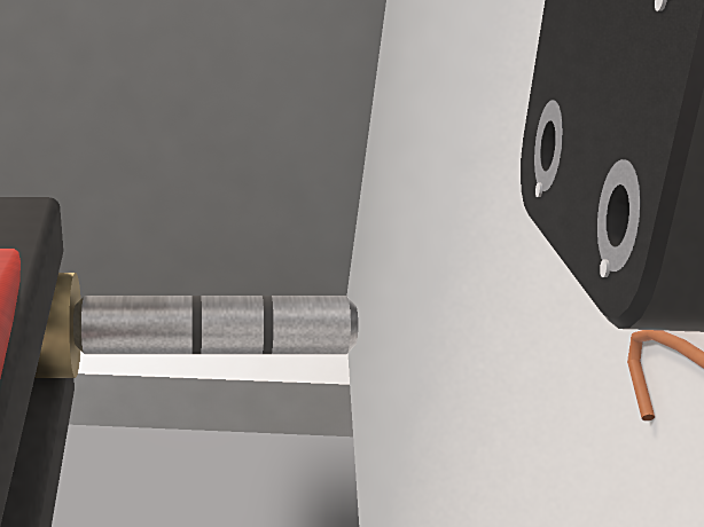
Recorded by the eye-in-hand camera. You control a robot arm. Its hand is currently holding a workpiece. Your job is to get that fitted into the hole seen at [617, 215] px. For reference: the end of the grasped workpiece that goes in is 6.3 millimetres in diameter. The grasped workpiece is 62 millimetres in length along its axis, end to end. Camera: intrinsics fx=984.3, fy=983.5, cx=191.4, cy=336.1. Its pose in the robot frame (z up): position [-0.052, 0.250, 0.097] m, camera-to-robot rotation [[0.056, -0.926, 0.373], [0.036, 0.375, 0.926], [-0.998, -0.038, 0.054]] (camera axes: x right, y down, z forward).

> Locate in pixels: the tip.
(354, 325)
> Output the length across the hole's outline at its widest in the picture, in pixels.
63 px
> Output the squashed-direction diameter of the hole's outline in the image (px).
23 px
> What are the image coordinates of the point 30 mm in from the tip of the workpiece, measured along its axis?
(75, 325)
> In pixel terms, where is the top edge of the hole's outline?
(619, 184)
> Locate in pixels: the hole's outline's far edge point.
(606, 217)
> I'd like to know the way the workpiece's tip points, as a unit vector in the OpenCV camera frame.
[1.00, 0.00, 0.00]
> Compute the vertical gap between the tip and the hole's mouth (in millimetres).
28.7 mm
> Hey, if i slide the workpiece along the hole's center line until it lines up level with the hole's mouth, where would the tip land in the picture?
(627, 335)
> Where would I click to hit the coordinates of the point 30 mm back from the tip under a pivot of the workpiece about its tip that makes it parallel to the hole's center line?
(78, 314)
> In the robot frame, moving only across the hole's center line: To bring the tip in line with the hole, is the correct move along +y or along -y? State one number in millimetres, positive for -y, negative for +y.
1.1
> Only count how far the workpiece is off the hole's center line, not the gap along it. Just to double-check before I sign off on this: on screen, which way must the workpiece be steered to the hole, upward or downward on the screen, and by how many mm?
Upward, 12.8 mm
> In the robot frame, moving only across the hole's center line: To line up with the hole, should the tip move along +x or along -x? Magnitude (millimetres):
+x, 13.8 mm
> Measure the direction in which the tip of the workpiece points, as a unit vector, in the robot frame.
[0.06, 0.04, -1.00]
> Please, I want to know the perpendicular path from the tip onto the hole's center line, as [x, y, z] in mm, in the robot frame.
[13.8, -1.1, 0.0]
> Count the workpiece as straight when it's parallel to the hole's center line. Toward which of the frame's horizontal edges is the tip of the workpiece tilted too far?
Toward the top edge
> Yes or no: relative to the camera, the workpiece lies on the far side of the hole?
No
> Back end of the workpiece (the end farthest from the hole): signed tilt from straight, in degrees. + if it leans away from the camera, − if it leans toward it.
-3°
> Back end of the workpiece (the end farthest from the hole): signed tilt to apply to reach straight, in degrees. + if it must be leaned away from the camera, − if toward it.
3°
